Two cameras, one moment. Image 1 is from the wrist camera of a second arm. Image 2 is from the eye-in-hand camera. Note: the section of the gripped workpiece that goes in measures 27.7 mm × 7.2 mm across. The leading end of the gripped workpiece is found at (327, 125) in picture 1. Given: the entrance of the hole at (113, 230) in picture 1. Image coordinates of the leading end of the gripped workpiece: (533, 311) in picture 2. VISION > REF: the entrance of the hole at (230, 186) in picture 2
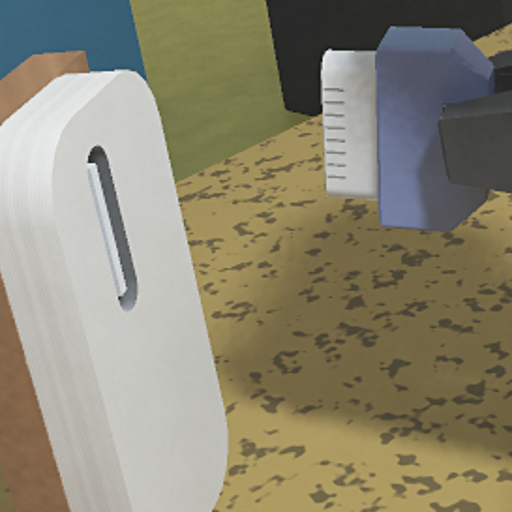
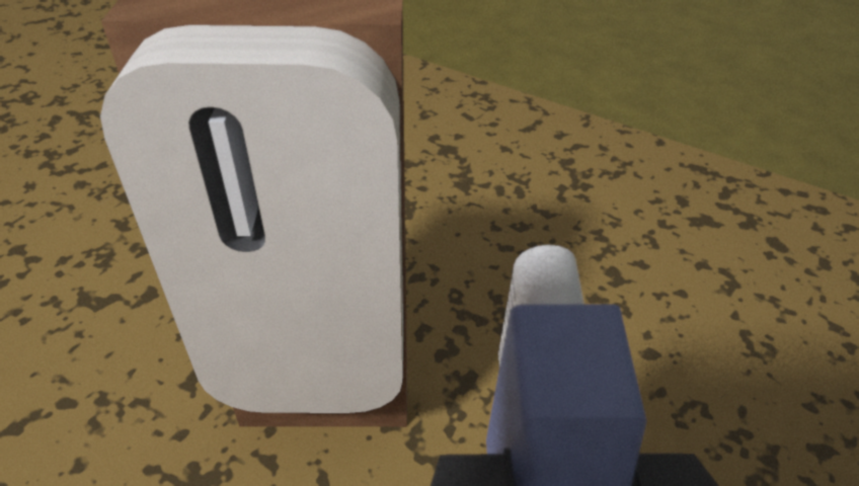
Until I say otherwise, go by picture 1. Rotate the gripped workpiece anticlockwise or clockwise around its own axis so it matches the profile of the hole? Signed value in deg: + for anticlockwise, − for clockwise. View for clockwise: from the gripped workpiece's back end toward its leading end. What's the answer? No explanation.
-0.5
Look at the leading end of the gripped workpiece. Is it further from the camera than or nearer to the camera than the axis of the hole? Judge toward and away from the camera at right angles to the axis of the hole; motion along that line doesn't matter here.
Further
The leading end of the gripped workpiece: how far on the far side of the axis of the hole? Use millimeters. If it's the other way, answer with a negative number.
41.1
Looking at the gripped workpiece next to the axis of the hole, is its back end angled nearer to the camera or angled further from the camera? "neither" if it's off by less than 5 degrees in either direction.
neither
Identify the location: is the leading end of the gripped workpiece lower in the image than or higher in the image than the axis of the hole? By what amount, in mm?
Higher, 15.8 mm
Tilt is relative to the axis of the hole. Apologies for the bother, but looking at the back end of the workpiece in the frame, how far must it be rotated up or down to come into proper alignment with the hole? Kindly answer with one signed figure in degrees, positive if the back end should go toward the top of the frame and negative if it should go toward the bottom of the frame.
+6.3°
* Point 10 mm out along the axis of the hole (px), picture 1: (172, 228)
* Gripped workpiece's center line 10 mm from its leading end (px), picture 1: (383, 128)
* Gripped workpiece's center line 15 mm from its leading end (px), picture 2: (547, 419)
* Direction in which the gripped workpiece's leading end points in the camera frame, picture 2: [-0.01, -0.77, 0.64]
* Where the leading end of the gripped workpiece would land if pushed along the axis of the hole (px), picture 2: (514, 198)
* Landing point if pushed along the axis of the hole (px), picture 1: (206, 132)
